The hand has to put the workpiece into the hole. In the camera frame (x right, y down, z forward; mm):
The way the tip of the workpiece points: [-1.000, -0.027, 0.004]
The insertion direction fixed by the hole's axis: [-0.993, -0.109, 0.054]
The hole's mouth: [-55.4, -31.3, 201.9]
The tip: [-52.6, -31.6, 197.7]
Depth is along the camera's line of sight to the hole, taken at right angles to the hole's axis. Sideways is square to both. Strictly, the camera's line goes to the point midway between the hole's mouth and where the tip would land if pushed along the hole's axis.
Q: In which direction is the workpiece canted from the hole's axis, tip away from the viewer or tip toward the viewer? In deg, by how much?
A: toward, 3°

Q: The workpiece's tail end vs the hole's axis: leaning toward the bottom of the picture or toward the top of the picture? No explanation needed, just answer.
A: up

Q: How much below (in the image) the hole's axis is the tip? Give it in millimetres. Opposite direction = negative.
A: -1.1

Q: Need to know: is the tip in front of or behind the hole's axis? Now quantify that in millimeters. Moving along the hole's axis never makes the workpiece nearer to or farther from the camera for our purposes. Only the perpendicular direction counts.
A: in front, 4.0 mm
